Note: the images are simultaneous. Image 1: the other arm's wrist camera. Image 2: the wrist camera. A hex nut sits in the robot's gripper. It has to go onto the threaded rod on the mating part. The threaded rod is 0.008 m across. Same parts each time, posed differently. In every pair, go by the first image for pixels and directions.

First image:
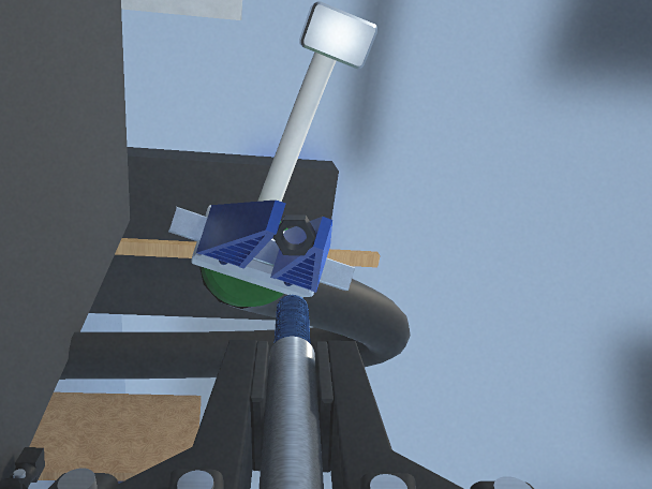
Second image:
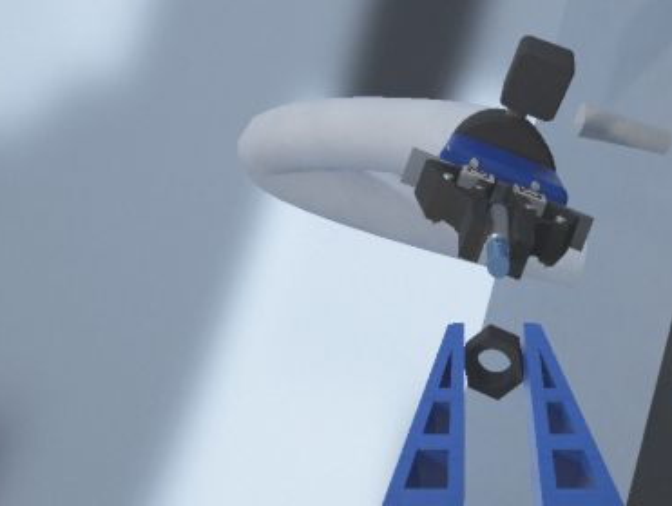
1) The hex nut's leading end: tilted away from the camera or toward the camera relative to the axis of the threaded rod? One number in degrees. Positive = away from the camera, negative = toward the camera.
-2
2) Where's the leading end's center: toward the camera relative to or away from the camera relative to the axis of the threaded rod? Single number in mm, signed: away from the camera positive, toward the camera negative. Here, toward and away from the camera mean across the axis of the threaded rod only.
+1
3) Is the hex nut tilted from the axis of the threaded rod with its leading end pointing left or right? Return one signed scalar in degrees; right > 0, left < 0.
-4

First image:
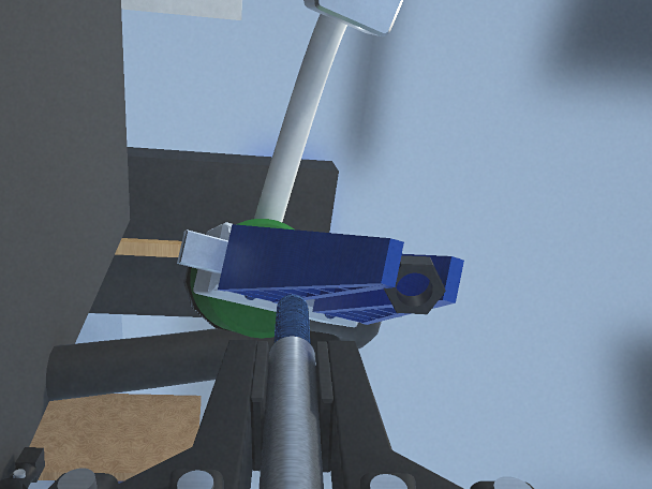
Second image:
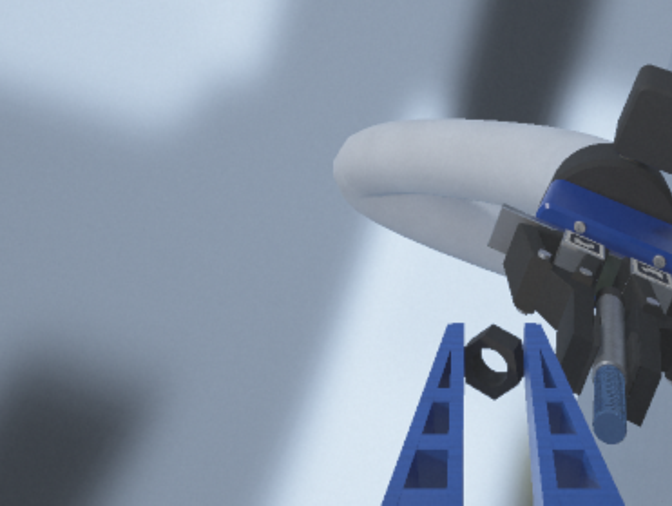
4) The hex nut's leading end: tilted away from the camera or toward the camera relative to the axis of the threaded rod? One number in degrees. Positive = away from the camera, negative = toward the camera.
-5
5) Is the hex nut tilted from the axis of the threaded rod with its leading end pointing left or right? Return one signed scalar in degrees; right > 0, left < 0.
-6

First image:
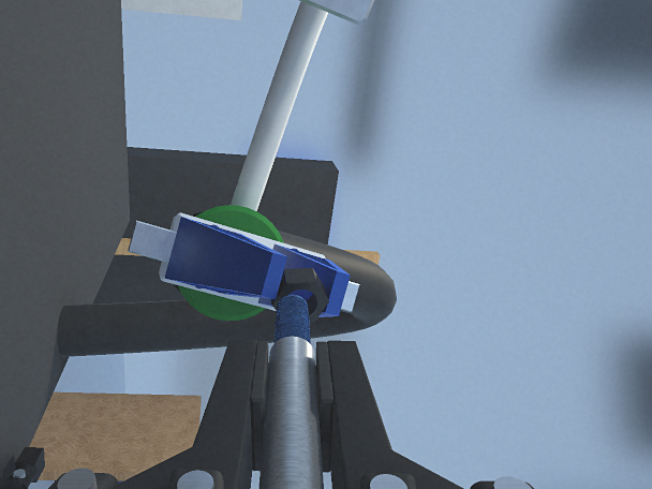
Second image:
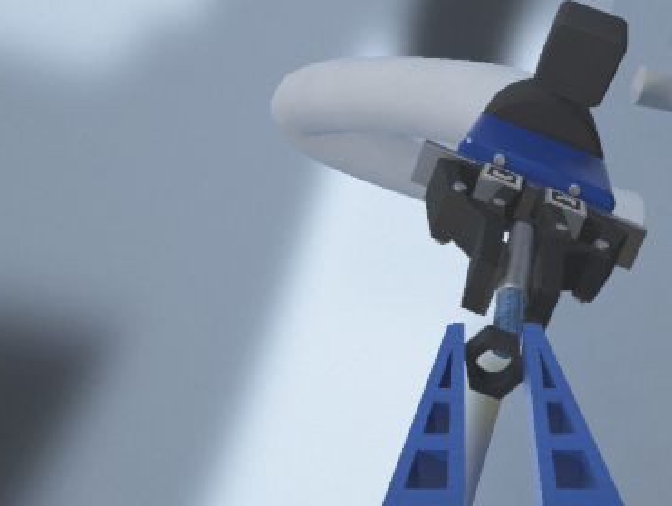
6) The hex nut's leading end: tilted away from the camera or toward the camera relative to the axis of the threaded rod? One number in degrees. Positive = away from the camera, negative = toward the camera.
+9
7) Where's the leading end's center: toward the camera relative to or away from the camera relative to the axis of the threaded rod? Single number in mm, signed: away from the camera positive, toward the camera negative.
+1
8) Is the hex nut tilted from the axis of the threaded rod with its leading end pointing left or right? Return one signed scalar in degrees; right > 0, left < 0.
+6

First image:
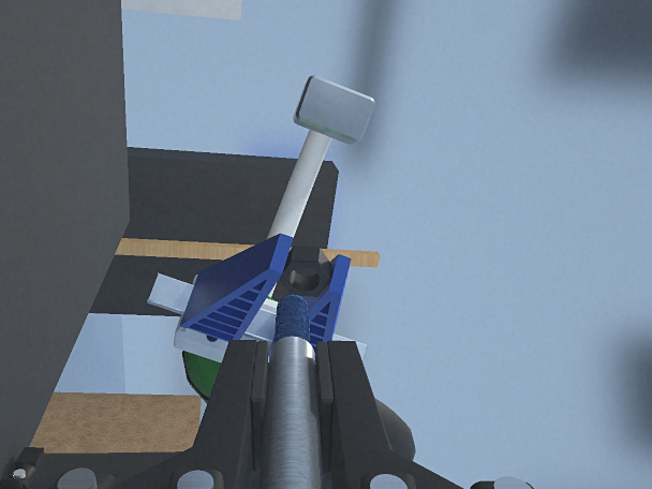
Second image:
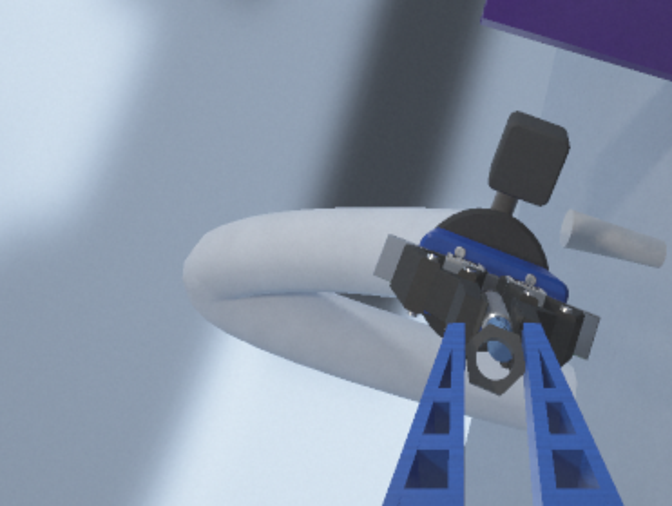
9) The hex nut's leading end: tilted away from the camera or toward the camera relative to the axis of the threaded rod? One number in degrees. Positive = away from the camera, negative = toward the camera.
+17
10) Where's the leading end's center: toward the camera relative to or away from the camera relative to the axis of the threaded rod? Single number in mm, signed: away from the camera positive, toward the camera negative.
0
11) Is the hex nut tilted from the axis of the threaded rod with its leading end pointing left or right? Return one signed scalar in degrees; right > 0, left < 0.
-6

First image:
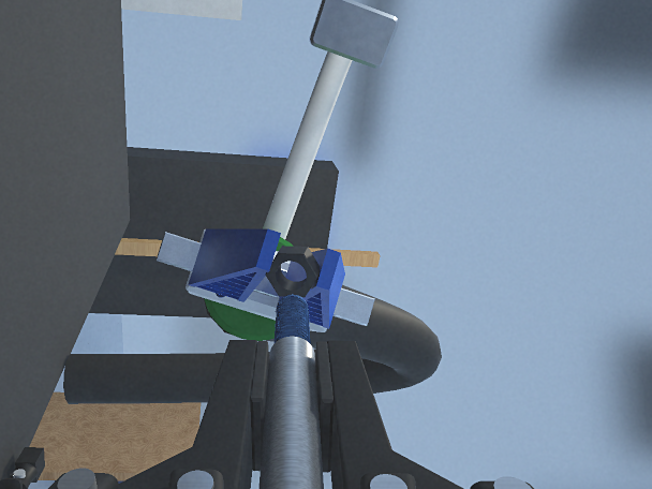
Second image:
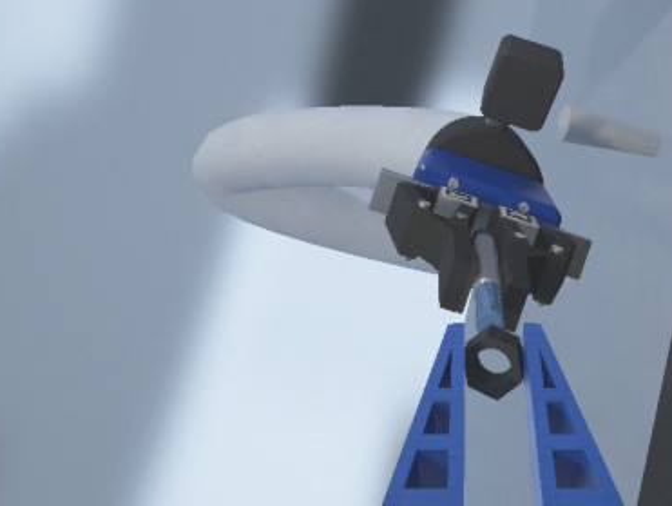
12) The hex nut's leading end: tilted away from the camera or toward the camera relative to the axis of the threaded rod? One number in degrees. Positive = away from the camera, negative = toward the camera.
-1
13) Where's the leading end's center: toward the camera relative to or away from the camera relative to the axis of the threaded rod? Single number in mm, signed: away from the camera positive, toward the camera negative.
-1
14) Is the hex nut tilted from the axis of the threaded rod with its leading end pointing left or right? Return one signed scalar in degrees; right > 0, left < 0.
-11
